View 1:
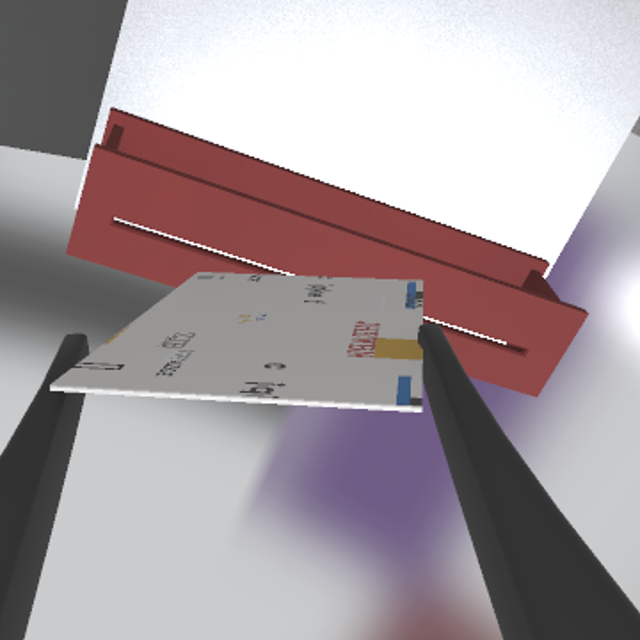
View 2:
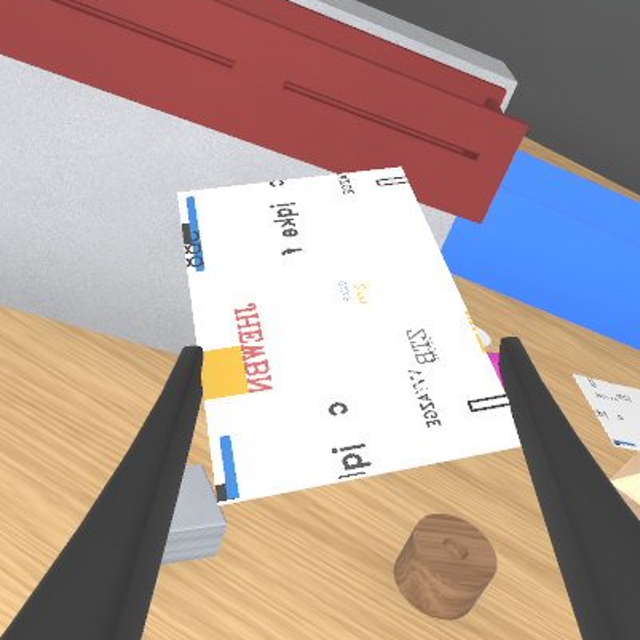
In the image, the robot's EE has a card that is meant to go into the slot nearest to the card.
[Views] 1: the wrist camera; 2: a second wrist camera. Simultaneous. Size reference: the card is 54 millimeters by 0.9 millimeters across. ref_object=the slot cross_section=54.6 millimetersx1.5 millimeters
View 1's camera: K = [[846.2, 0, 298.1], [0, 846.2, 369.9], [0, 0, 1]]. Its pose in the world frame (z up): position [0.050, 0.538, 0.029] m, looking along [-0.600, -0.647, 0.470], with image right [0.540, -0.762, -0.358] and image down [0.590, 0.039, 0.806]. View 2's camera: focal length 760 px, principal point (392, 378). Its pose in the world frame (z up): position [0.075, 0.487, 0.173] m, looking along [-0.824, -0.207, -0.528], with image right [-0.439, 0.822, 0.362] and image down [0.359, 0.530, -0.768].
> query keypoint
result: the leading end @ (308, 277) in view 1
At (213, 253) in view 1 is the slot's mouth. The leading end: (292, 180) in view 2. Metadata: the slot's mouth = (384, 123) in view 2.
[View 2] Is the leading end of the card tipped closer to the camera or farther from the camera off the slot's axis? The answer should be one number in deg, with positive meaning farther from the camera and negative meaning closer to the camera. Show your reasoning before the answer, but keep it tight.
If it were straight, the card would be seen about 21° from end-on
It's seen about 35° from end-on
Its back end leans 35 - 21 = 14° farther from the camera, so its leading end points closer to the camera
Answer: -14
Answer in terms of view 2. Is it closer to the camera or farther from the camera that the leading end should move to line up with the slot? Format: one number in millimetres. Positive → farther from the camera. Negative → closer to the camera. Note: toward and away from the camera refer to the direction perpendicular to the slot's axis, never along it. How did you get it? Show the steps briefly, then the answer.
View 2: leading end at (292, 180), slot at (384, 123)
View 1: leading end at (308, 277), slot at (213, 253)
Let g be the gap along the axis, d the offset away from view 2's camera, and s the offset to the right in view 2
s ≈ -22.8 mm
In view 2 it looks 10.0 mm out along the axis: 0.29 g + 0.94 d + 0.17 s = 10.0
In view 1 it looks 4.7 mm out along the axis: 0.41 g - 0.91 d + 0.02 s = 4.7
Solving: g = 26.9 mm, d = 6.5 mm
Answer: -6.5
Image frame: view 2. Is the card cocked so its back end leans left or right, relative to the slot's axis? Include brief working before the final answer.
Leading end at (292, 180)
50 mm back along its center line: (335, 325)
If it were straight, that would be at (276, 279)
The difference has a component of 58.4 px right
At about 5.22 px/mm, that's 58.4 / 5.22 = 11.2 mm
Its back end leans asin(11.2 / 50) = 13° that way, so its leading end points left
Answer: Right
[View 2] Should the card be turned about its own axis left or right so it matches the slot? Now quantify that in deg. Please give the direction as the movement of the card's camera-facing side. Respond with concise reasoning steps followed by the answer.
Across its leading end, its midline runs from (183, 192) to (395, 168)
Matched to the slot, that would run from (184, 157) to (387, 200)
So it's rolled about 21° left
Answer: Right, 21 degrees
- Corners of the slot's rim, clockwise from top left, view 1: (116, 219), (307, 280), (305, 285), (115, 224)
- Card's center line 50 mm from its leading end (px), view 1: (273, 332)
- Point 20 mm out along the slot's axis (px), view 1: (212, 286)
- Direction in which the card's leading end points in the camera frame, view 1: [0.14, -0.30, 0.94]
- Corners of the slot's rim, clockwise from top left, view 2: (289, 84), (475, 155), (473, 160), (287, 90)
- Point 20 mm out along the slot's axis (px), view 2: (387, 149)
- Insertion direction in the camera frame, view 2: [-0.05, -0.58, 0.81]
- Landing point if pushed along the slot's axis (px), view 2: (298, 143)
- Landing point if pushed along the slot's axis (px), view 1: (300, 233)
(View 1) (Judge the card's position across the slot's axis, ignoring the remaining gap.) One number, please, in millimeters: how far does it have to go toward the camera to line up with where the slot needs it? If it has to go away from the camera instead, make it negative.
-3.9 mm
